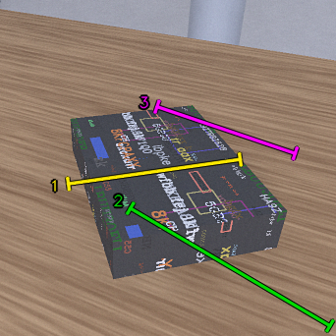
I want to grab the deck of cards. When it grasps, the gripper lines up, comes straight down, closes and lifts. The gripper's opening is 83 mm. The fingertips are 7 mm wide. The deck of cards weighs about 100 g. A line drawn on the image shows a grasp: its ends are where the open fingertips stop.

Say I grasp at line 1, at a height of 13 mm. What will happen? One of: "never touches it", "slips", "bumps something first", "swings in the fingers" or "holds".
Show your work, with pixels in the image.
Open fingertips: [68, 183] and [240, 159]
Way in: clear.
The fingers overlap it by 6 mm from their tips.
Width at the pads: 68 mm
Once gripped, the pads press on it head-on.
Weight: about 100 g
Center of mass: [160, 175], 3 mm horizontally from the middle of where it's gripped
The pads can hold that.
Answer: holds
